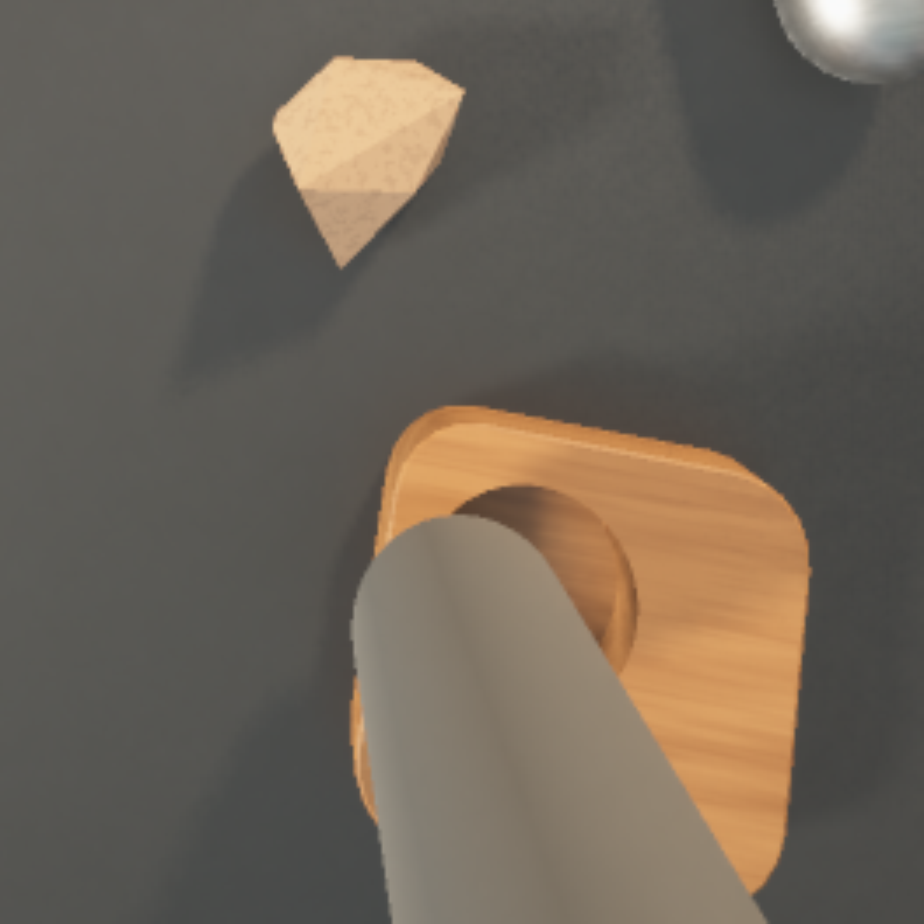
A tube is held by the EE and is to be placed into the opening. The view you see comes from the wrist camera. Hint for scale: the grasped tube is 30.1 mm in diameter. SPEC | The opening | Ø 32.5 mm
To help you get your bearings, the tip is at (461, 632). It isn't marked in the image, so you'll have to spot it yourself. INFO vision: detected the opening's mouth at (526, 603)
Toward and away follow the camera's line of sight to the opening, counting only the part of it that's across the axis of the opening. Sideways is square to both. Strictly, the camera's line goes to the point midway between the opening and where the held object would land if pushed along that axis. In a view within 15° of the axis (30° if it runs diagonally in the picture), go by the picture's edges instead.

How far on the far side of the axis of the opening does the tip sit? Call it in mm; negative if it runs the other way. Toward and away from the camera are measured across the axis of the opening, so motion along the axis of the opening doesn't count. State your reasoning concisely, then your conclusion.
Tip at (461, 632), opening at (526, 603)
Gap along the axis ≈ 11.8 mm
Pushed straight in, it lands at (450, 600)
Its miss has a component of 34.8 px closer to the camera
Scale that way ≈ 7.42 px/mm
Offset = 34.8 / 7.42 = 4.7 mm
=> -4.7
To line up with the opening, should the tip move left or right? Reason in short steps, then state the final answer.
Tip at (461, 632), opening at (526, 603)
Gap along the axis ≈ 11.8 mm
Pushed straight in, it lands at (450, 600)
Its miss has a component of 69.0 px left
Scale that way ≈ 6.85 px/mm
Offset = 69.0 / 6.85 = 10.1 mm
=> Right
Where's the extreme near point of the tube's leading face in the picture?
(415, 524)
